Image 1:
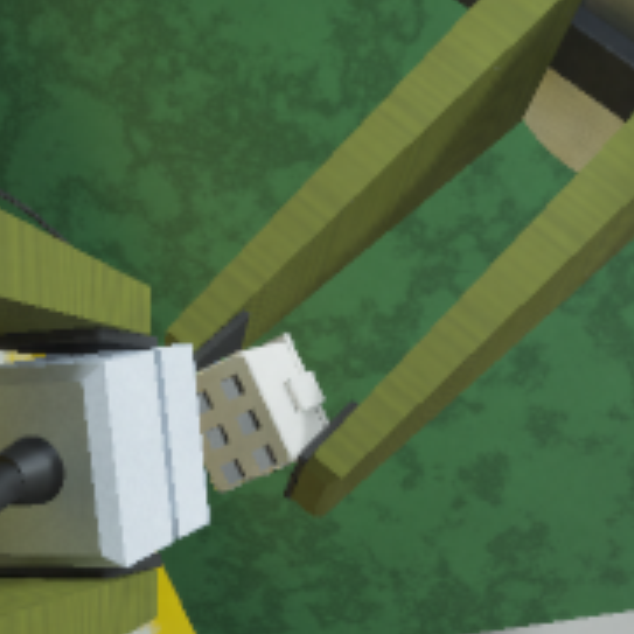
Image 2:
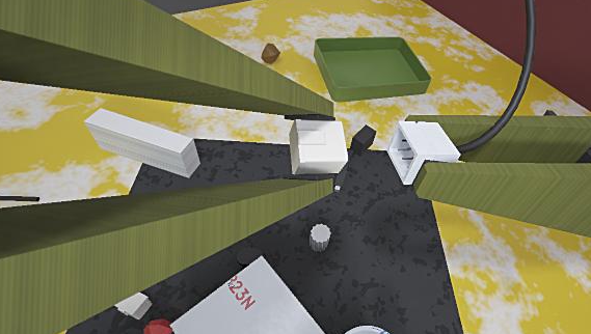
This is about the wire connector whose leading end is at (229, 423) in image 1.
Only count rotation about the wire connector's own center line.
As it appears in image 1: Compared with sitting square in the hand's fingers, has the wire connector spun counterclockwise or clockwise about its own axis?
clockwise

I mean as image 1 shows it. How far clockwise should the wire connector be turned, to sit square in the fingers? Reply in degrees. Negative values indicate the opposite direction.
-26.9

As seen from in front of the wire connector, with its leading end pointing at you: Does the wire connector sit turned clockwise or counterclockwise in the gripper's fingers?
clockwise
